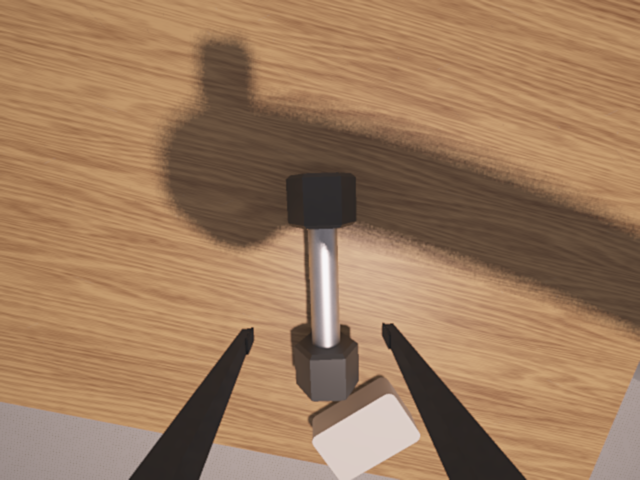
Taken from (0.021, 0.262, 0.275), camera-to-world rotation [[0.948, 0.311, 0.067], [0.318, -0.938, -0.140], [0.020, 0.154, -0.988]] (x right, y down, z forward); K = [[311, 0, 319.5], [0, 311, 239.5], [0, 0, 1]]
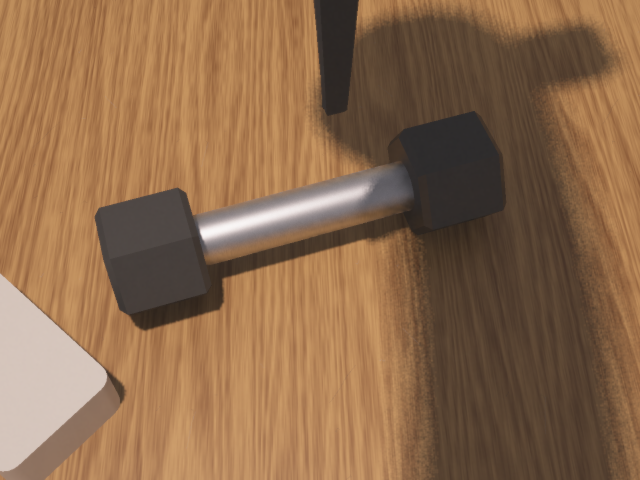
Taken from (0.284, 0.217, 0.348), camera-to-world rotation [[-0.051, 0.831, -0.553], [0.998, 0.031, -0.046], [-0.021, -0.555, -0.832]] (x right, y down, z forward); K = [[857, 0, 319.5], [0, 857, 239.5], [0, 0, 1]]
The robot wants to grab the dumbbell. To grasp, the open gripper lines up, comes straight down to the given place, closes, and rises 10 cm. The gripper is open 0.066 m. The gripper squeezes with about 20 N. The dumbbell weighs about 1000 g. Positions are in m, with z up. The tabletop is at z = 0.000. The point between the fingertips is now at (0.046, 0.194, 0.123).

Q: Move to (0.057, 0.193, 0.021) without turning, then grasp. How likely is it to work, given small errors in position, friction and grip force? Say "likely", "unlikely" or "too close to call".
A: likely
